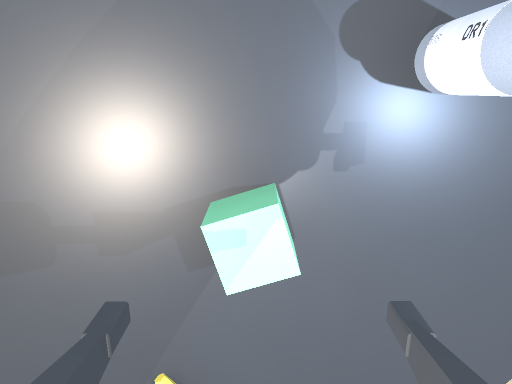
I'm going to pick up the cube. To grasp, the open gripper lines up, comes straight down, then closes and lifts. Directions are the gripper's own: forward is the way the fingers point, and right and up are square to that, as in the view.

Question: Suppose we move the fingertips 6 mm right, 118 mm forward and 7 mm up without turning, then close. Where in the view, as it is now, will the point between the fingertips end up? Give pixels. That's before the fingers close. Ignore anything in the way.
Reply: (266, 200)

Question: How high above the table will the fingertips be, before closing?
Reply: 28 mm

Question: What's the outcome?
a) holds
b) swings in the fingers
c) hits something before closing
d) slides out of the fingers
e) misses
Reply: d

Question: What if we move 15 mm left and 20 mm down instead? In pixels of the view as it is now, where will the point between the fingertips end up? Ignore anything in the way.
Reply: (219, 356)

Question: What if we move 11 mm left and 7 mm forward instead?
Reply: (230, 301)

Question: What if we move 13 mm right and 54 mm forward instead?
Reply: (283, 249)

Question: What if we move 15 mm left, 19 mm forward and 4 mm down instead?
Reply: (222, 294)

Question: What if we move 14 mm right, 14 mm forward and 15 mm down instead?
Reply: (290, 323)

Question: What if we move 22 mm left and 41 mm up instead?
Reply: (193, 205)
